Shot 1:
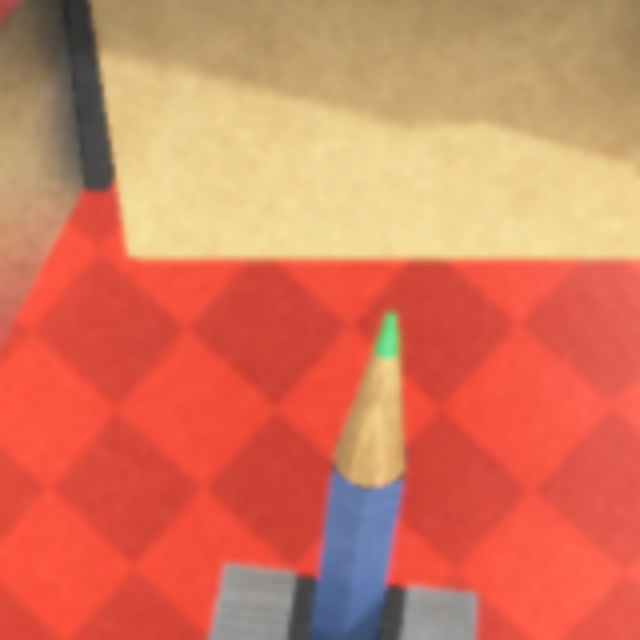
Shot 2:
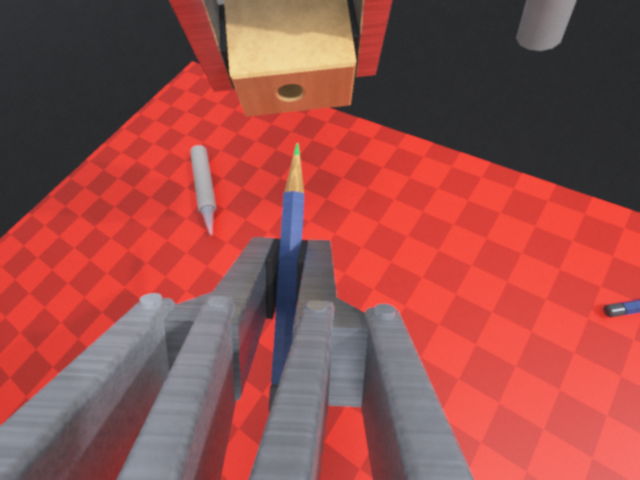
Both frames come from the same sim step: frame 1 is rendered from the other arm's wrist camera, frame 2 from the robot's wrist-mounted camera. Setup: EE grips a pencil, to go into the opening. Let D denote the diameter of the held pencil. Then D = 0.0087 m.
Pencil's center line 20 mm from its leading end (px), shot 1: (369, 458)
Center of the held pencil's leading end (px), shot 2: (297, 143)
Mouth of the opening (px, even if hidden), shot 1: (376, 172)
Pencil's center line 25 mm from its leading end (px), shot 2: (293, 207)
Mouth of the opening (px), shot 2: (290, 93)
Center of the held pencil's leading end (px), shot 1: (391, 312)
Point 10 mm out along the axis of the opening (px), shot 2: (293, 117)
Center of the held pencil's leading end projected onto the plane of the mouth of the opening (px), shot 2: (292, 97)
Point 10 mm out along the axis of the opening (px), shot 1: (381, 258)
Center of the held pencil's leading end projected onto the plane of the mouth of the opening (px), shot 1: (382, 152)
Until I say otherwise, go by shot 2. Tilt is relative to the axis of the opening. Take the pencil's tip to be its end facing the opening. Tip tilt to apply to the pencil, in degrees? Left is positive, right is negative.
+9.2°
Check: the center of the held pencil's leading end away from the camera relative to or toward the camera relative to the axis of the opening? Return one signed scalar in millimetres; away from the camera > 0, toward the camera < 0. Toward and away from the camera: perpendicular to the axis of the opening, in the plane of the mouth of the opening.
3
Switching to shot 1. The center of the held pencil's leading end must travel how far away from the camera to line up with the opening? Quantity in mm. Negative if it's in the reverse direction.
-3
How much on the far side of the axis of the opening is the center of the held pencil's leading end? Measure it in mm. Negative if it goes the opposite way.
3
